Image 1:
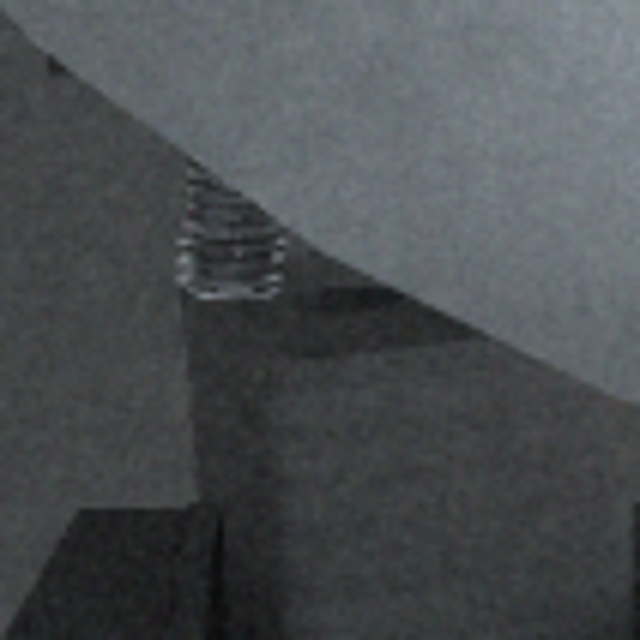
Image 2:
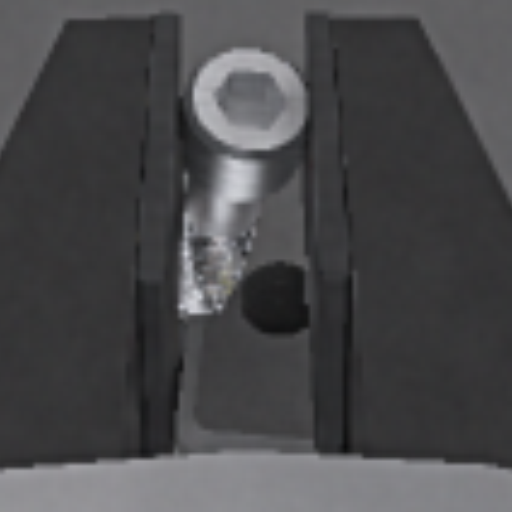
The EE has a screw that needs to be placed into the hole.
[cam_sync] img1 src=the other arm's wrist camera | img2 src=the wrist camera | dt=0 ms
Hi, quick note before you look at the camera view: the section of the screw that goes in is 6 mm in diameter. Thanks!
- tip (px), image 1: [229, 289]
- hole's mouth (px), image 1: [344, 300]
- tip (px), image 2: [198, 282]
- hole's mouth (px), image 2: [280, 298]
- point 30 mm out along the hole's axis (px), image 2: [287, 75]
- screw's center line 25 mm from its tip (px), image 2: [244, 120]
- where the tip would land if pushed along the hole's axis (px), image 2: [199, 292]
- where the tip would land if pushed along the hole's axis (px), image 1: [231, 314]
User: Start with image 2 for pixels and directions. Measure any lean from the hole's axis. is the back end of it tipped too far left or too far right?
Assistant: right
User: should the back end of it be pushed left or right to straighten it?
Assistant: left
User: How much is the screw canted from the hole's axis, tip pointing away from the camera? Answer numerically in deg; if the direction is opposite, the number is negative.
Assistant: +4
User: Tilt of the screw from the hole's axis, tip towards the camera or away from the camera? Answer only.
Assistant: away
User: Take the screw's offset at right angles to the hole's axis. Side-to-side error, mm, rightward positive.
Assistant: -6.5 mm
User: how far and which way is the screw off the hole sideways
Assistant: 6.5 mm left
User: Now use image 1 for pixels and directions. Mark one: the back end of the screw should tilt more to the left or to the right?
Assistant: left
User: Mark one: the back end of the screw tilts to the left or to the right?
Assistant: right
